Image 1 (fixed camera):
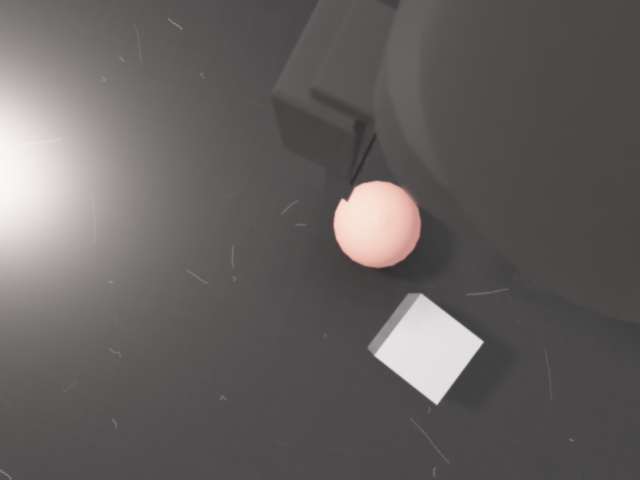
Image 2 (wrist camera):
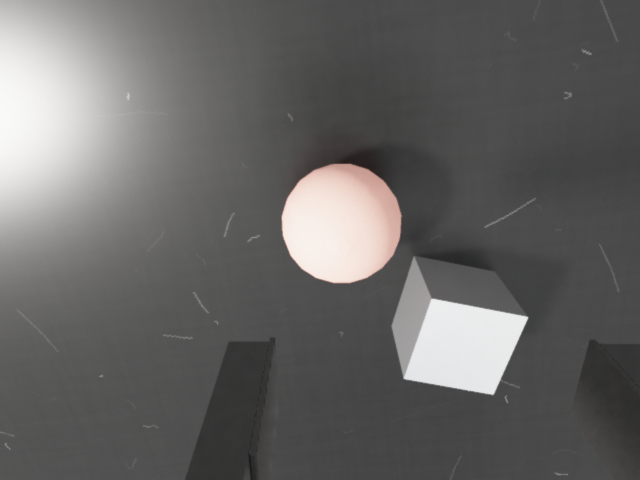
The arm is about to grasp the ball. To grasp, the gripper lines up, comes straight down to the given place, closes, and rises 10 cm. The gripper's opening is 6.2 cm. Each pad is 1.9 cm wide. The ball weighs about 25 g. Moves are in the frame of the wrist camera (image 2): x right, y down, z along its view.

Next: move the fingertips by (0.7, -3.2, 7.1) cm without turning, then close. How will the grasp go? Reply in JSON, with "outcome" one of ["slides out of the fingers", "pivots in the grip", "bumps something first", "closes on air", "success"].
{"outcome": "bumps something first"}

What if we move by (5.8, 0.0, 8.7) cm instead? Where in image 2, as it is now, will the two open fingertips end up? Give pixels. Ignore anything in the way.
(444, 311) and (603, 312)

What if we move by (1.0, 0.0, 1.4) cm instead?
(325, 357) and (589, 359)

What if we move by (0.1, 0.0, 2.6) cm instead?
(290, 346) and (529, 348)

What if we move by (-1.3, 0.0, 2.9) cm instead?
(239, 343) and (470, 344)

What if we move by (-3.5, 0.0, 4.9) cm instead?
(177, 329) and (377, 330)

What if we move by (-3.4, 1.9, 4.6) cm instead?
(180, 395) and (384, 397)

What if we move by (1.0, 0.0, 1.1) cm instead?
(326, 361) and (598, 363)
